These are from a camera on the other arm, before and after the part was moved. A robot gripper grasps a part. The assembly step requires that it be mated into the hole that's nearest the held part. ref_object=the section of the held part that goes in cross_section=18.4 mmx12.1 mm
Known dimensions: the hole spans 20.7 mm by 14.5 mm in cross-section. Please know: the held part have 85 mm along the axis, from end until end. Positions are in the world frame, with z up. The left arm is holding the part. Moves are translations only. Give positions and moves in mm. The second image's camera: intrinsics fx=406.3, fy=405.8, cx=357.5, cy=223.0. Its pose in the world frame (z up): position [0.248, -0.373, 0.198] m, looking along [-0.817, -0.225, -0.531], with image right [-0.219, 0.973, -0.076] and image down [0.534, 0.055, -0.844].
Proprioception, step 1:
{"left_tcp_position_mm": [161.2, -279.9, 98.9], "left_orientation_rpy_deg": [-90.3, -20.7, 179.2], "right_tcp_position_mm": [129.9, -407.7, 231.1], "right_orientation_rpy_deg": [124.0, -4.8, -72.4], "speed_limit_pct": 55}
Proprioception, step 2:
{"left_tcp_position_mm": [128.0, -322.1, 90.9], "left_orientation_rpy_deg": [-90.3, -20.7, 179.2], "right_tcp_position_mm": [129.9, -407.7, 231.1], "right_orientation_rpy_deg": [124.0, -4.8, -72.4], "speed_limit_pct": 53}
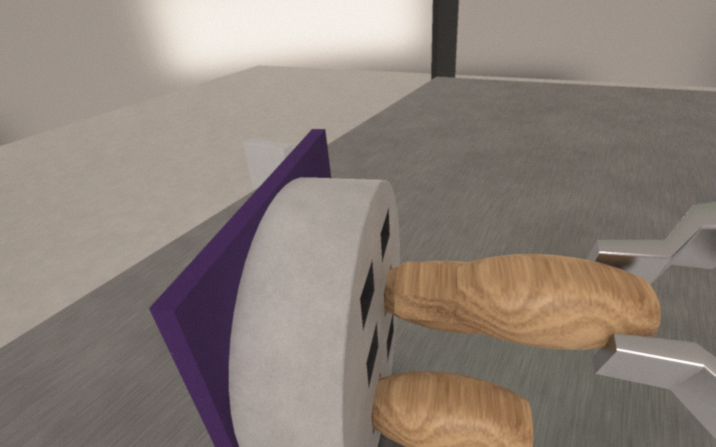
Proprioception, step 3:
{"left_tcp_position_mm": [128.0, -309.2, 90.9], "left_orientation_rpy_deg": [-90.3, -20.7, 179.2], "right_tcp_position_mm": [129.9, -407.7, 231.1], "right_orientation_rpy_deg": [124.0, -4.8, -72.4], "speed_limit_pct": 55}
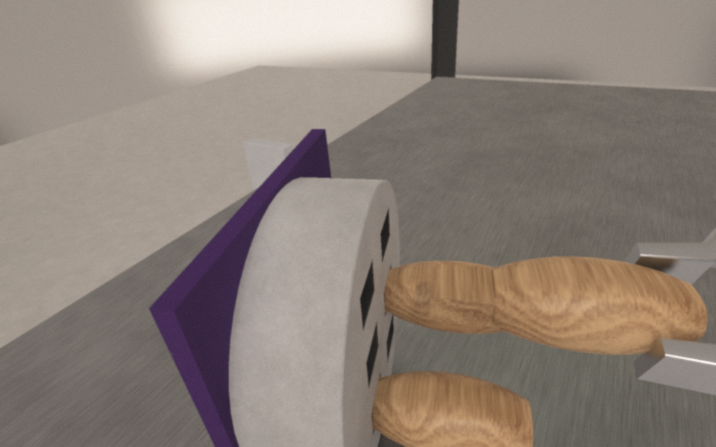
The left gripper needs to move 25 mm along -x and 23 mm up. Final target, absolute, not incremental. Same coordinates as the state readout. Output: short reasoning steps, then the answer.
Now at [128.0, -309.2, 90.9]
Move by [-25.0, 0.0, 23.0]
x: 128.0 - 25.0 = 103.0
y: -309.2 + 0.0 = -309.2
z: 90.9 + 23.0 = 113.9
Answer: [103.0, -309.2, 113.9]
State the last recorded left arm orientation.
[-90.3, -20.7, 179.2]
